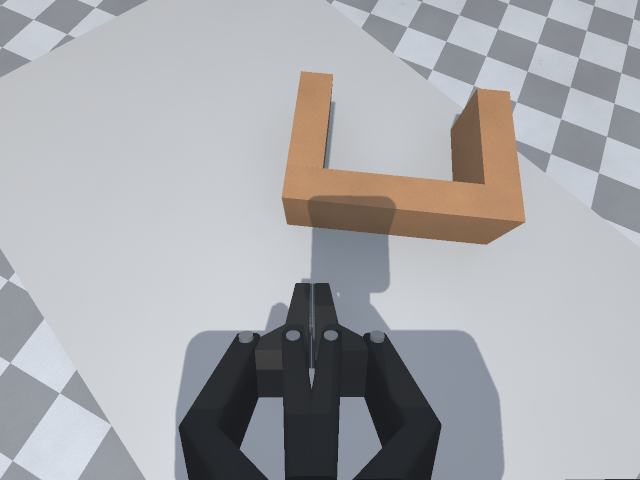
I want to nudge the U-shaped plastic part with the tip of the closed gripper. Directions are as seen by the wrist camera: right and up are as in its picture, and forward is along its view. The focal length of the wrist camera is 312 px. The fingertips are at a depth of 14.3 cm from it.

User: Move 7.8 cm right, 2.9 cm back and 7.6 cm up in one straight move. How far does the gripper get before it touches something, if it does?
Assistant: All the way
